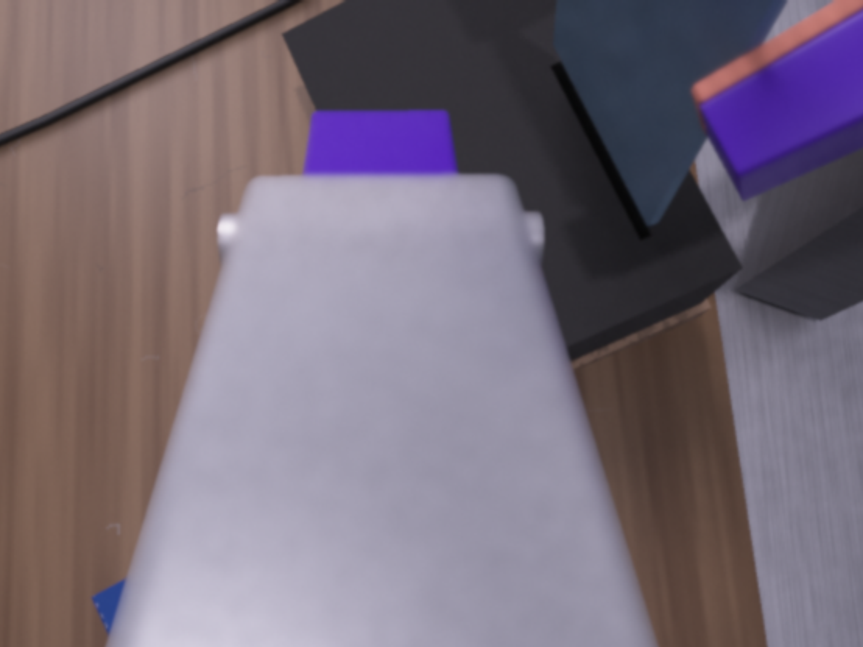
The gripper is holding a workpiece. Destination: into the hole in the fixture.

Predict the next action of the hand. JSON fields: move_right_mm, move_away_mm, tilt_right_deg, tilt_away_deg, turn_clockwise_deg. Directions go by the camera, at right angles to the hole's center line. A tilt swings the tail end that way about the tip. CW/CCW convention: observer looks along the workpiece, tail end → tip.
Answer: {"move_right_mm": 0.0, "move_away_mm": -0.1, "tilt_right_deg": 0, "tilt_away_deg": 0, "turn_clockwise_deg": 0}
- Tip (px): [604, 131]
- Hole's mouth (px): [599, 148]
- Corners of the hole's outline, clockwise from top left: [549, 66], [560, 60], [652, 235], [640, 241]
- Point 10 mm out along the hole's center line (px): [605, 128]
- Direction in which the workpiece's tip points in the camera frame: [0.18, 0.11, 0.98]
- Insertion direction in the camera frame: [0.18, 0.11, 0.98]
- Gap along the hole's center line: 9 mm
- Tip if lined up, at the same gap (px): [604, 131]
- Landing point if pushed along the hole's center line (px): [599, 148]
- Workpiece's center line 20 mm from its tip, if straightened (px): [617, 83]
